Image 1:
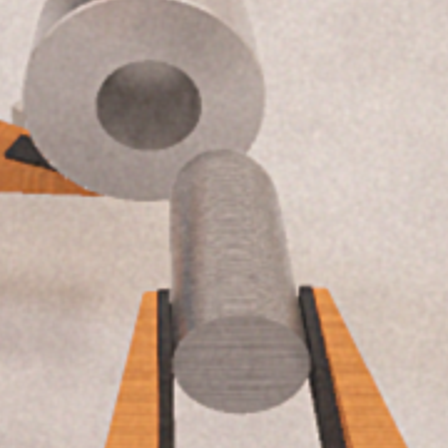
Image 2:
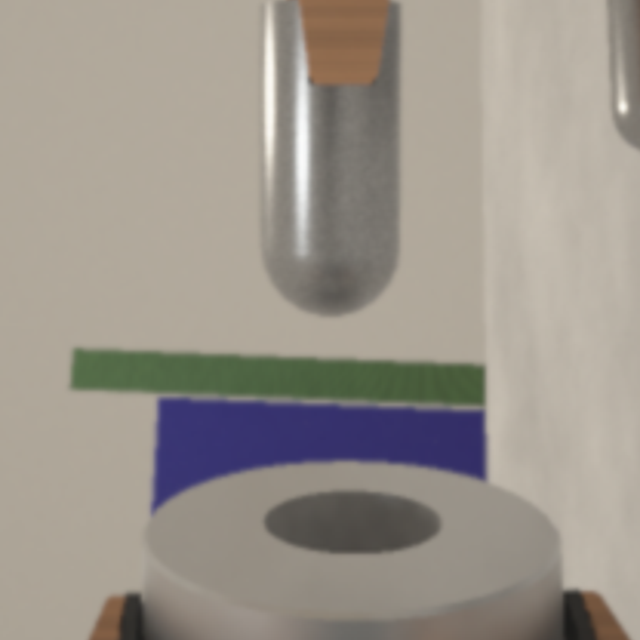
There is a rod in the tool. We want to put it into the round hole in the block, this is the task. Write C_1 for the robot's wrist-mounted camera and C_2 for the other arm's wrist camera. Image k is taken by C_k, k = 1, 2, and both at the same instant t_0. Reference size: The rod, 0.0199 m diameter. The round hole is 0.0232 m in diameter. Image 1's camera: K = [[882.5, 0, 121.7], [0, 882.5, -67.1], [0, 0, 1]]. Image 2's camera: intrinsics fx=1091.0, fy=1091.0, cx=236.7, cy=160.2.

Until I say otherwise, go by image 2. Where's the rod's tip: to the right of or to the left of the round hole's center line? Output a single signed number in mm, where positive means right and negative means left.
-2.3

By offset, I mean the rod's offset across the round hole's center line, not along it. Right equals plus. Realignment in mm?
2.3 mm

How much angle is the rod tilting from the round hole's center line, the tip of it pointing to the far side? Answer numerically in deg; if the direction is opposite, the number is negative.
0

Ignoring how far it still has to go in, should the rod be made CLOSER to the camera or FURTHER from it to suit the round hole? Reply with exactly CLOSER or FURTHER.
CLOSER

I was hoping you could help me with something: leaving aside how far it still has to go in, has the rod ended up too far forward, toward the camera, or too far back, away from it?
back
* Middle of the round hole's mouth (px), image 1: (148, 106)
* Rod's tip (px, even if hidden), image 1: (220, 170)
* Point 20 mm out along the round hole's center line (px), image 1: (148, 162)
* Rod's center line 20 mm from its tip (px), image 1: (228, 246)
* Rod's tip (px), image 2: (330, 314)
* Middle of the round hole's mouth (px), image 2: (352, 520)
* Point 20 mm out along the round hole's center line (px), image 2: (348, 368)
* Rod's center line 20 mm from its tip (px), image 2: (330, 174)
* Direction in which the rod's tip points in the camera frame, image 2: [0.00, 1.00, 0.03]
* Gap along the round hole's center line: 24.7 mm
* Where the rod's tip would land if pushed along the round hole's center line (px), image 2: (334, 485)
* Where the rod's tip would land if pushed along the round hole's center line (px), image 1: (212, 99)

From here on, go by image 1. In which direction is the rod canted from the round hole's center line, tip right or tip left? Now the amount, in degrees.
0°

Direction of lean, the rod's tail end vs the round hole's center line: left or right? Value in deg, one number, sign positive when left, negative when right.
0
